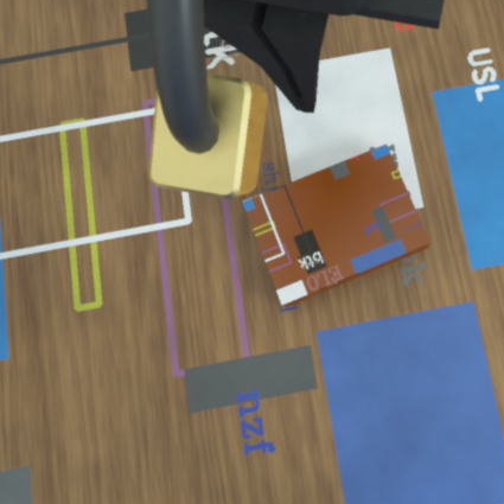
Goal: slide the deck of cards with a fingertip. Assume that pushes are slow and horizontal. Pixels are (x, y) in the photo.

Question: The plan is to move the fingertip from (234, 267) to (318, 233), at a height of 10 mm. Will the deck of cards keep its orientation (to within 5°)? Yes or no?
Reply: Yes
